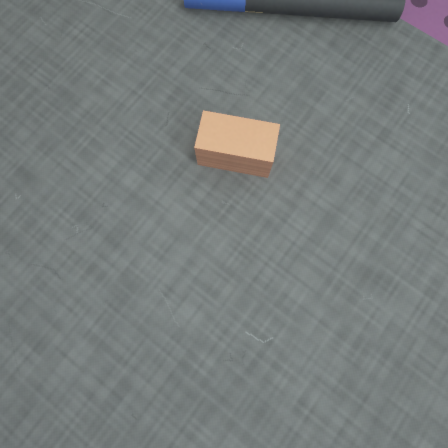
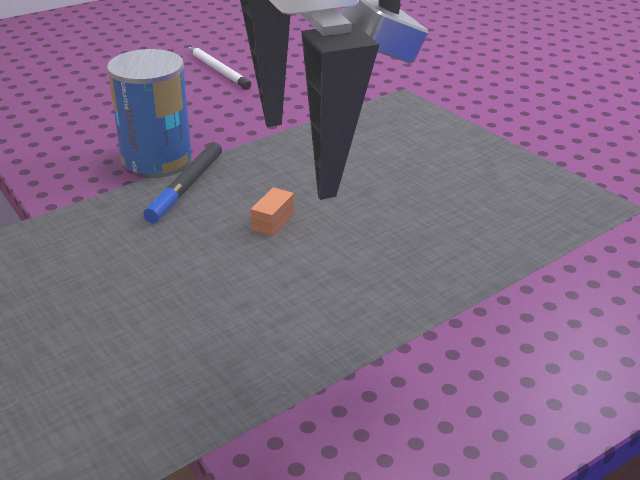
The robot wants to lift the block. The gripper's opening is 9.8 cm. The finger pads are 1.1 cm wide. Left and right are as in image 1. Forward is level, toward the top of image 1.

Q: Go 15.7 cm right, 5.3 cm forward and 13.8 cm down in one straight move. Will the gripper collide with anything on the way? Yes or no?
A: No
